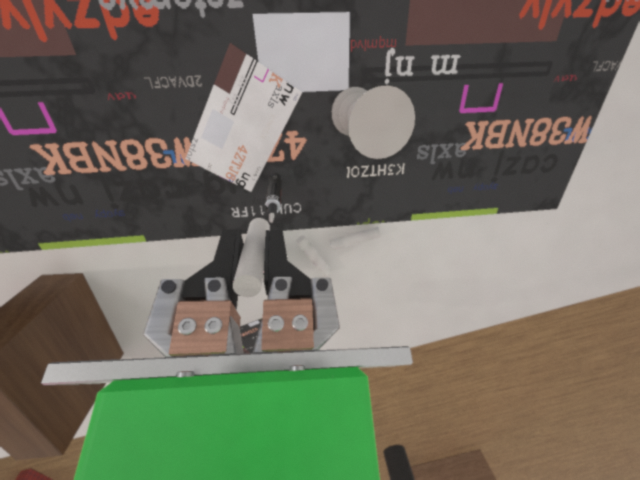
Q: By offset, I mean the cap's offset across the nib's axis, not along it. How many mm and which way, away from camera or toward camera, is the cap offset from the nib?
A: 5.2 mm toward the camera.

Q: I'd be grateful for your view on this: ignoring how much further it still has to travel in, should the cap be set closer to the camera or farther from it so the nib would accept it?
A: farther

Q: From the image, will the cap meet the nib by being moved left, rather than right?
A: No

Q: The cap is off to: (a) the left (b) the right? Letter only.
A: a

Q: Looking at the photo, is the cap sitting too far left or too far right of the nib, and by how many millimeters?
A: Too far left, 5.6 mm
